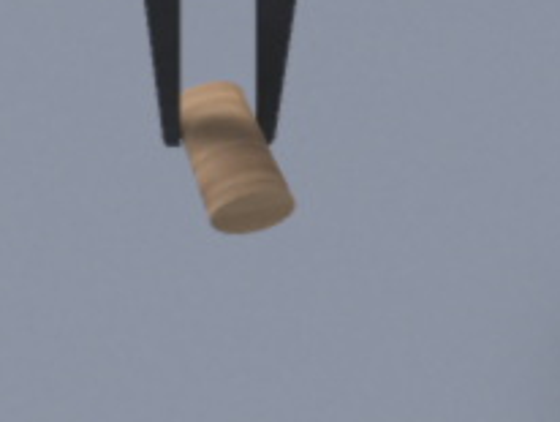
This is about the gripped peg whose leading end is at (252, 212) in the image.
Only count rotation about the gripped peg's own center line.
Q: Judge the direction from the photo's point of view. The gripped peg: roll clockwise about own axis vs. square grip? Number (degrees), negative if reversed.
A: -12.2
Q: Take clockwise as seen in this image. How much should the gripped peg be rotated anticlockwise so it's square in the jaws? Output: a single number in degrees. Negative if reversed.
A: -12.2
